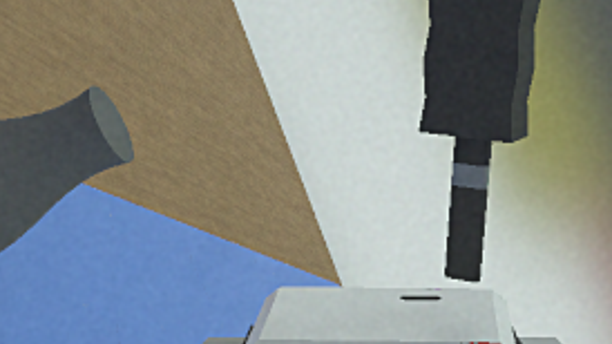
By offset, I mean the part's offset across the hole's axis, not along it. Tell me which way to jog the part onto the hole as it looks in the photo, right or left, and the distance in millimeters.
Left, 4.3 millimeters

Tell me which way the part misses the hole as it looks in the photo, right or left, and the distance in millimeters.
Right, 4.3 millimeters

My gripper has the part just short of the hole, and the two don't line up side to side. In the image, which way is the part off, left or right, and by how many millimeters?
Right, 4.3 mm

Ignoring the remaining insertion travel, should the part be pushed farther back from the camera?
Yes.

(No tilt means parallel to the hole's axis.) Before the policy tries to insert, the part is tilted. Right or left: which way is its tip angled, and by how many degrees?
Left, 3 degrees

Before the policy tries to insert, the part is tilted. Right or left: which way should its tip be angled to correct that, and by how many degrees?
Right, 3 degrees

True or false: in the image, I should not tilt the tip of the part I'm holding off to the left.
True
